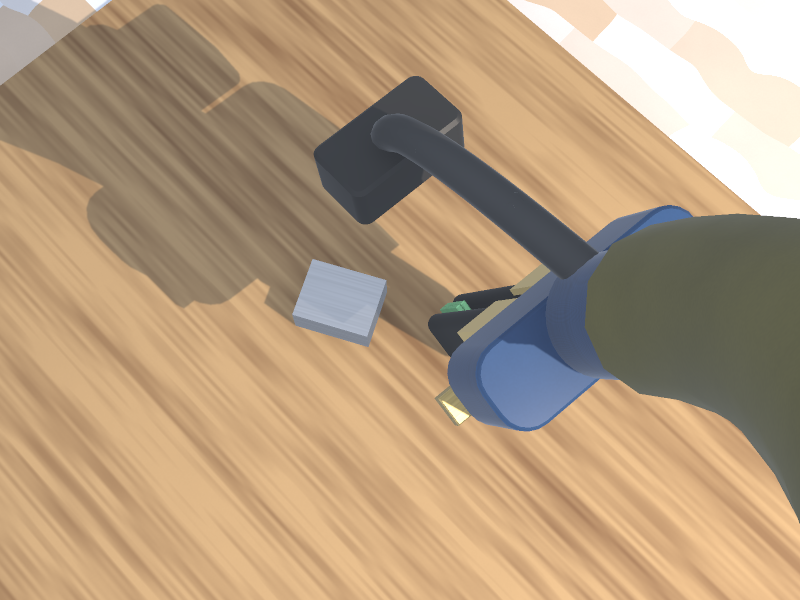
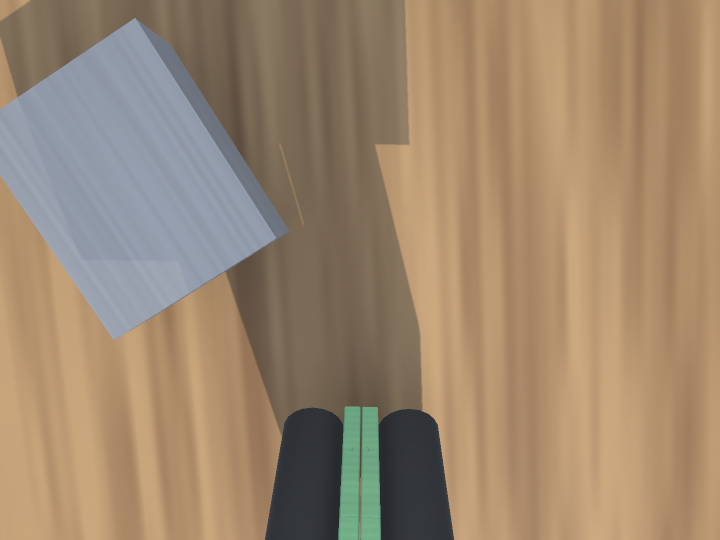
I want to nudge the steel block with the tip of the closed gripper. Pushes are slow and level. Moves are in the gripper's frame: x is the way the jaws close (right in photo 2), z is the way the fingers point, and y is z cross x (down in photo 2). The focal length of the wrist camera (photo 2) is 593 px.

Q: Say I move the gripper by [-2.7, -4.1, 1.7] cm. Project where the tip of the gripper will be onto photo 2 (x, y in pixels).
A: [190, 180]

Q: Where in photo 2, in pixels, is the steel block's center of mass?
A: [144, 185]

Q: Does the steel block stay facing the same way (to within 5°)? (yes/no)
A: no
